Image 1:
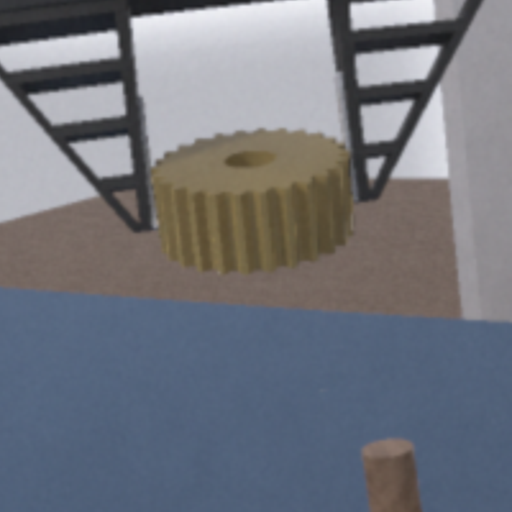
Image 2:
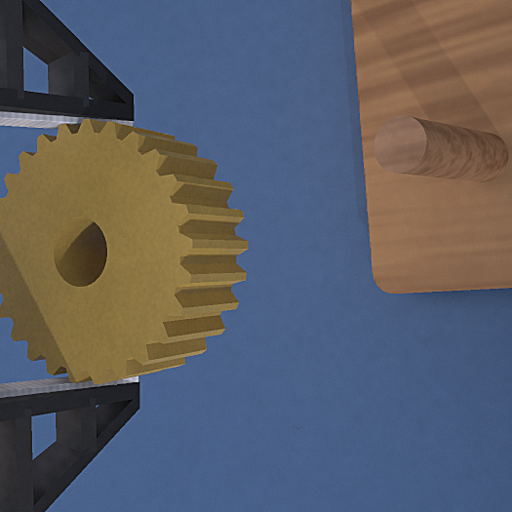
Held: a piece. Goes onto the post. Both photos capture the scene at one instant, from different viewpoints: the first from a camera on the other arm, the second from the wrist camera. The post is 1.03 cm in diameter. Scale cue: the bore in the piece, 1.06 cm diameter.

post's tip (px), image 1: (387, 448)
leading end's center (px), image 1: (257, 234)
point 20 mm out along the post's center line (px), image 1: (375, 350)
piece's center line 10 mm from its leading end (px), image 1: (252, 188)
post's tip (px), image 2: (399, 144)
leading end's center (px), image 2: (141, 252)
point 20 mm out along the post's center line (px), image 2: (336, 134)
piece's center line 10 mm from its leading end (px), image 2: (105, 252)
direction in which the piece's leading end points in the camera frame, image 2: [0.59, -0.01, 0.81]
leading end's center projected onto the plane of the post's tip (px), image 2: (288, 249)
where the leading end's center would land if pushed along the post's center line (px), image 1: (283, 424)
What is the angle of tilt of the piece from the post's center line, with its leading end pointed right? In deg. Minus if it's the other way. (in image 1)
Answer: -2
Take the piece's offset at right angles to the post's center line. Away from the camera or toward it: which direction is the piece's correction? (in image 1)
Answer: Toward the camera.
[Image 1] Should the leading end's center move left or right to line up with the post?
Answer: right
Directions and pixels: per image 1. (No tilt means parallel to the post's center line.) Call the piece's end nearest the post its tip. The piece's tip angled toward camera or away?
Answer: away
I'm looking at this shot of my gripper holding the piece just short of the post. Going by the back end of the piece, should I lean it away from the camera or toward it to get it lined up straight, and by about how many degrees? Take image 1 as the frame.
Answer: Away from the camera, 12°
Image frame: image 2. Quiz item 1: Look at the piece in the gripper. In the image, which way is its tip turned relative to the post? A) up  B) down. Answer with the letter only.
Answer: B
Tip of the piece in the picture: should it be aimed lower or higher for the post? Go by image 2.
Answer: higher
